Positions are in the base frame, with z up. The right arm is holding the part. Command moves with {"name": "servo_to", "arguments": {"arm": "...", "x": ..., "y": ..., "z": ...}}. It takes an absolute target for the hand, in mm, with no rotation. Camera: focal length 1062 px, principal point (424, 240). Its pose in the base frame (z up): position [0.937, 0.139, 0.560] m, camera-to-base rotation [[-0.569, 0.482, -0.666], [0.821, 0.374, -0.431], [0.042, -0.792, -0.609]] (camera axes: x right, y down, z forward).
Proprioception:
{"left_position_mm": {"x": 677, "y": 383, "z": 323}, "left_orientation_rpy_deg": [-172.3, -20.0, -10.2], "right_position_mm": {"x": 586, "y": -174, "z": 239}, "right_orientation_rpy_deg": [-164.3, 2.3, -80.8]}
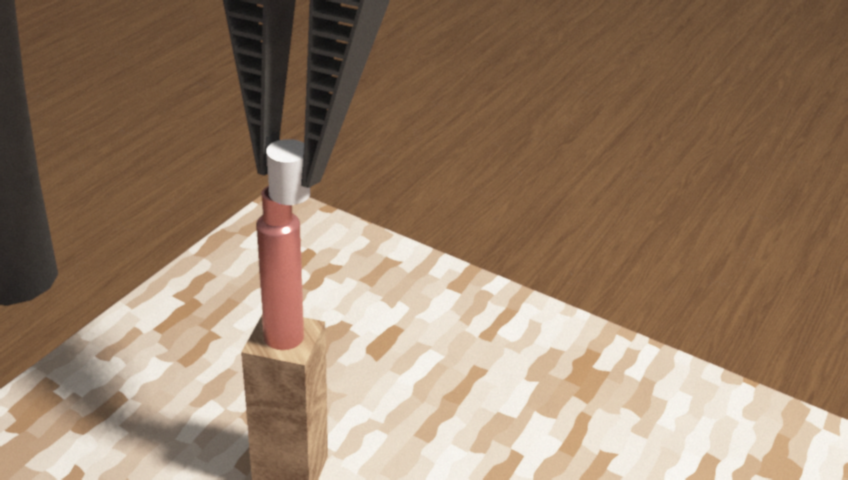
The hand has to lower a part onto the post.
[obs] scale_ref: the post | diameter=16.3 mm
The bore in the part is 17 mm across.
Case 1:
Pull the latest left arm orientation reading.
[-172.3, -20.0, -10.2]
